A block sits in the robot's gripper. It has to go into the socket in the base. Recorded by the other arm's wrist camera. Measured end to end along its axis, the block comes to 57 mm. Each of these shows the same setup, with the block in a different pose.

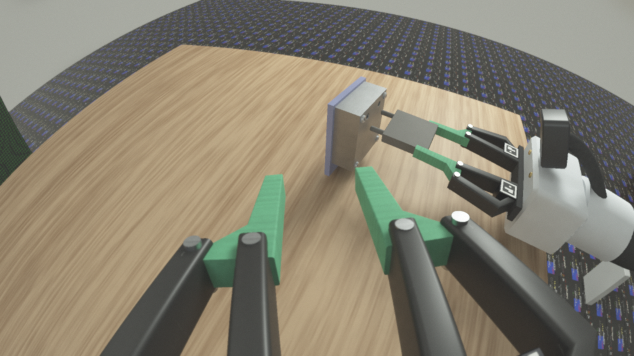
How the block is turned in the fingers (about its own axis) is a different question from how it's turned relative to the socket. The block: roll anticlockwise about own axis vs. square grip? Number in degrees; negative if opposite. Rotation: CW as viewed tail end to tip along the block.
9
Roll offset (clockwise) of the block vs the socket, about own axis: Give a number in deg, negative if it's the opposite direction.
-9
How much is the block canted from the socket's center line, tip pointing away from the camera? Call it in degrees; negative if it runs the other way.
-1
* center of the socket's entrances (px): (373, 109)
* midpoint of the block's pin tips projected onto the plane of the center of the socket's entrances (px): (374, 119)

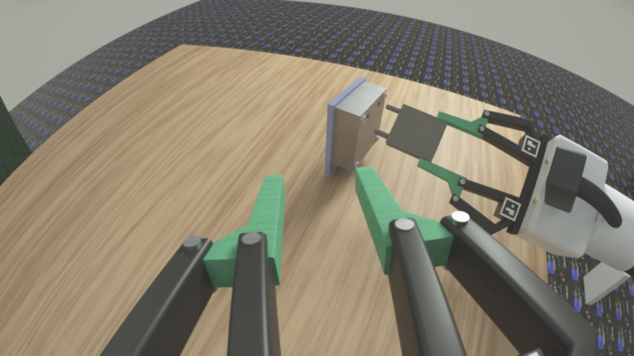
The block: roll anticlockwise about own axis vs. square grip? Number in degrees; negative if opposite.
-2
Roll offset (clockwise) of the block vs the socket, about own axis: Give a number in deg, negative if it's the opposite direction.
-36
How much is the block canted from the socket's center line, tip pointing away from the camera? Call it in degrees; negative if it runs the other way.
-1
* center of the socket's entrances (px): (373, 109)
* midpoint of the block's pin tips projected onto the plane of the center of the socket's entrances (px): (371, 114)

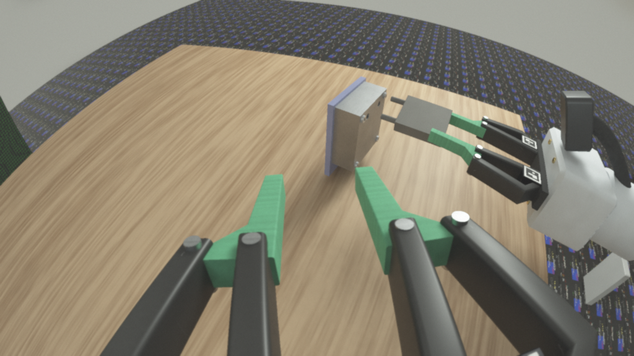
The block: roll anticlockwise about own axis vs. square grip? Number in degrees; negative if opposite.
17
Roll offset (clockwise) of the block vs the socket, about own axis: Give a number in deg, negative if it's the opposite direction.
-11
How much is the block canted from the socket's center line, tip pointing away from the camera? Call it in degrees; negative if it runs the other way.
-3
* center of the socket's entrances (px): (373, 109)
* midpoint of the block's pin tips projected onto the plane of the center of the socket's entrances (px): (374, 102)

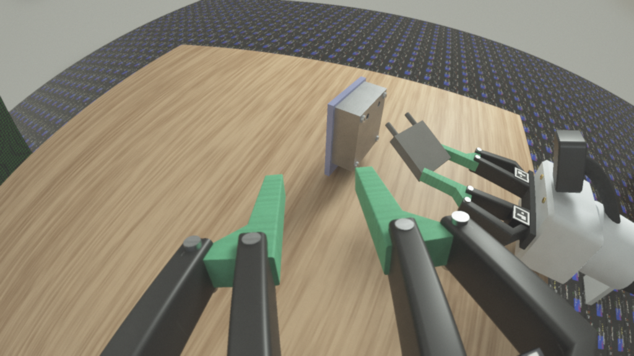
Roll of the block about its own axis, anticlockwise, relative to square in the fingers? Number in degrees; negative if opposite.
17
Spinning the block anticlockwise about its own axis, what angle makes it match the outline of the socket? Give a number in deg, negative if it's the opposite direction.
-8
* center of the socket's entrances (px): (373, 109)
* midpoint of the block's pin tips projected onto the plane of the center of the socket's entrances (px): (373, 109)
